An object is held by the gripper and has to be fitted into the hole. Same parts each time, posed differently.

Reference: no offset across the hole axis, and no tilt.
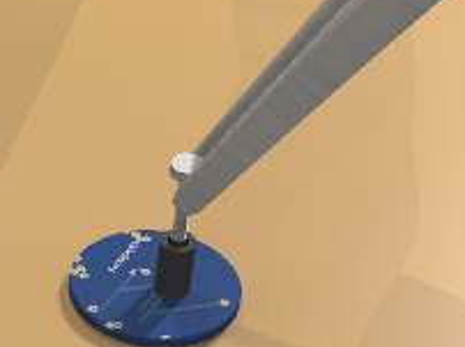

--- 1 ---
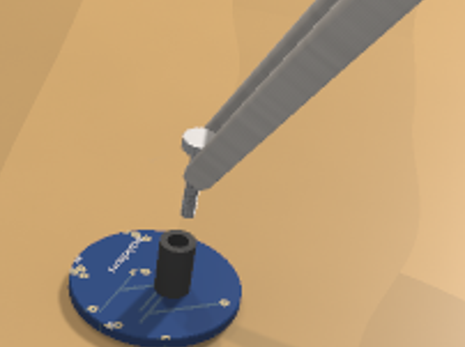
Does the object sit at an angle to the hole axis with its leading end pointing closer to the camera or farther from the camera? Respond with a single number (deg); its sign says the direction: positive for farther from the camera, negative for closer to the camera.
-1

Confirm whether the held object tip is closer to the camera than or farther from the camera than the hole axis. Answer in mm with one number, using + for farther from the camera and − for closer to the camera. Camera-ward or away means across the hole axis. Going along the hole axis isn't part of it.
-0.2

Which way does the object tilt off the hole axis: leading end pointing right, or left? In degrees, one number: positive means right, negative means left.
-2

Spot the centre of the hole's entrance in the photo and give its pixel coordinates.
[178, 240]

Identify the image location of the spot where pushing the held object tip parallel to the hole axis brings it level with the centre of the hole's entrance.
[183, 242]

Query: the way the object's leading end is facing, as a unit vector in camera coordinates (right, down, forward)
[-0.09, 0.74, 0.67]

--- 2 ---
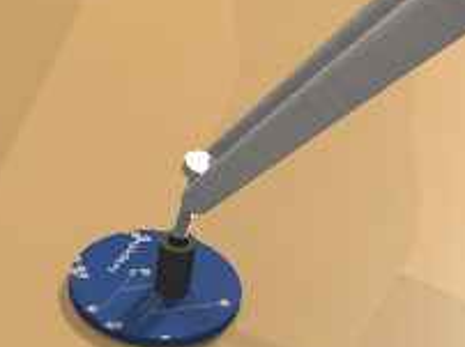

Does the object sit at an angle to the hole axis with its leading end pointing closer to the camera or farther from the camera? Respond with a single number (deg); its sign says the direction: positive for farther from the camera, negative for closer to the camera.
1

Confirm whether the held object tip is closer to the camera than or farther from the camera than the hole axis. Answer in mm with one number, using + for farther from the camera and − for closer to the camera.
-2.1

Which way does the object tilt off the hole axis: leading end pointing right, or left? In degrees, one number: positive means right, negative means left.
-8

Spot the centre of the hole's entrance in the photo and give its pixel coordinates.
[178, 240]

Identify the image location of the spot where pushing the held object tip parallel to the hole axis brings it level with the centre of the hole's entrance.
[177, 246]

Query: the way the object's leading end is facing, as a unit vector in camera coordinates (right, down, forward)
[-0.19, 0.69, 0.70]

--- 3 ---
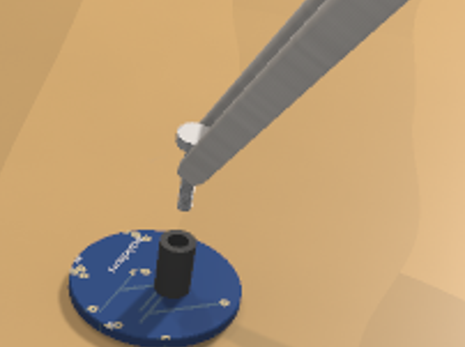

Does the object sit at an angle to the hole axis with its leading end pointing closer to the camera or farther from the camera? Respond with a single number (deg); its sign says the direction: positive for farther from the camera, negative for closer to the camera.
2

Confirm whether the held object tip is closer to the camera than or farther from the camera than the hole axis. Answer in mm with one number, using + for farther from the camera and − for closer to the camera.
1.8

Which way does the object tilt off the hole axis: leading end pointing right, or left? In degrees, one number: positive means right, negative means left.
-1

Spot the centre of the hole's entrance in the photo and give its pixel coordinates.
[178, 240]

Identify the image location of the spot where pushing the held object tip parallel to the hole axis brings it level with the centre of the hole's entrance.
[180, 235]

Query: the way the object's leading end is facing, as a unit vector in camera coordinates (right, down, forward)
[-0.06, 0.70, 0.71]

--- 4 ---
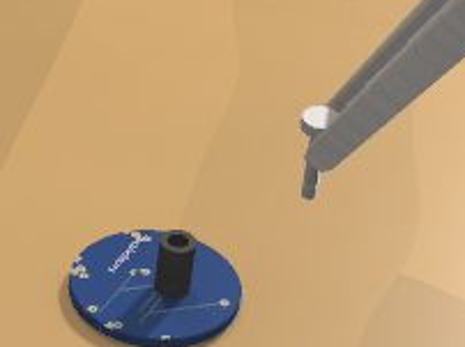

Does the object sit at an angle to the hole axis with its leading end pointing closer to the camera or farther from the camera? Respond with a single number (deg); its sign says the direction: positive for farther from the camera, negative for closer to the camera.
2

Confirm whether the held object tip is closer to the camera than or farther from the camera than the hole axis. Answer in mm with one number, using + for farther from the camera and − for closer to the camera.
-3.9

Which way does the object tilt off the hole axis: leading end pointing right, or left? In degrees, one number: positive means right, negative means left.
2

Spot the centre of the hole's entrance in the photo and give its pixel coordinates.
[178, 240]

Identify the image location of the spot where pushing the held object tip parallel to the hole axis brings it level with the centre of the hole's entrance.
[293, 270]

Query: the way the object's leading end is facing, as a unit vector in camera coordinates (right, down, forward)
[-0.02, 0.70, 0.71]

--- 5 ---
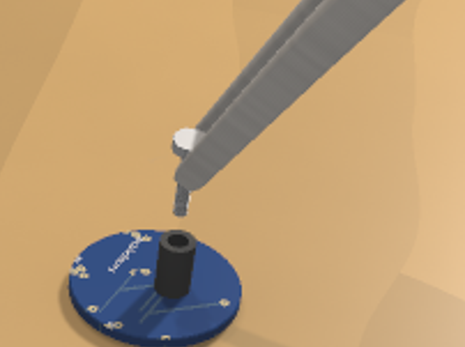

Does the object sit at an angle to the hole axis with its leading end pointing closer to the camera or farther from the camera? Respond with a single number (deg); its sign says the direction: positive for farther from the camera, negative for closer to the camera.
2

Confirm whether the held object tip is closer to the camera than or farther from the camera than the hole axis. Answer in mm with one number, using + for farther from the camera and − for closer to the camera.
1.0

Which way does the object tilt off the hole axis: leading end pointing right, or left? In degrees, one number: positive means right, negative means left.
-1

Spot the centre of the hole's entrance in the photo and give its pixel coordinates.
[178, 240]

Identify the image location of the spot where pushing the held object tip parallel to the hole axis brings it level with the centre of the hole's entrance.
[176, 237]

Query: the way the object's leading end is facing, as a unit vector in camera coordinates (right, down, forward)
[-0.06, 0.70, 0.71]

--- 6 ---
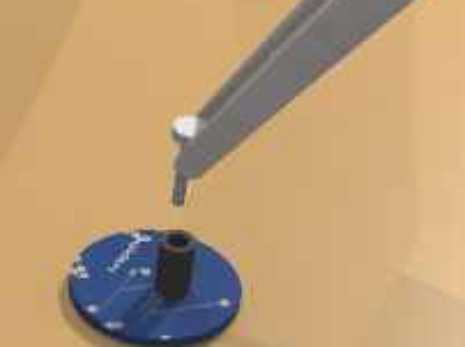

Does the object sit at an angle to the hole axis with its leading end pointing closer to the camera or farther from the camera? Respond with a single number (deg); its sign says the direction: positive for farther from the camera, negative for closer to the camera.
1

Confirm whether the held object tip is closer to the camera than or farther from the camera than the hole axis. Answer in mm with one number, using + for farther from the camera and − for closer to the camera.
-0.2

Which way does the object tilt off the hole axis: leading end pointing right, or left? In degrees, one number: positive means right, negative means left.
-2

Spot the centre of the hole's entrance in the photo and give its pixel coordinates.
[178, 240]

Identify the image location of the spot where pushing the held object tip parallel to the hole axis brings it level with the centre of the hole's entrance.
[173, 240]

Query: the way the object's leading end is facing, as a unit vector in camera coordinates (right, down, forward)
[-0.08, 0.71, 0.70]

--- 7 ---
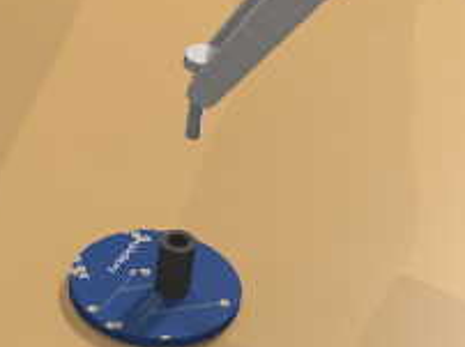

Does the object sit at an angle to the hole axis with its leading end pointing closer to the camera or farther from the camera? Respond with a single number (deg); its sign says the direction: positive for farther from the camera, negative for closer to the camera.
0

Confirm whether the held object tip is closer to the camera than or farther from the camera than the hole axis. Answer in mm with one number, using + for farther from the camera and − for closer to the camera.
0.1

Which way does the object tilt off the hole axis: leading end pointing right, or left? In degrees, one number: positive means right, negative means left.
0

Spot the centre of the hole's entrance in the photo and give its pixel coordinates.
[178, 240]

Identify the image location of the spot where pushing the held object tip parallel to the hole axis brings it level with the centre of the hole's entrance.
[178, 240]

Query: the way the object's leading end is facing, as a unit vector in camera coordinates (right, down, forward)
[-0.05, 0.73, 0.68]
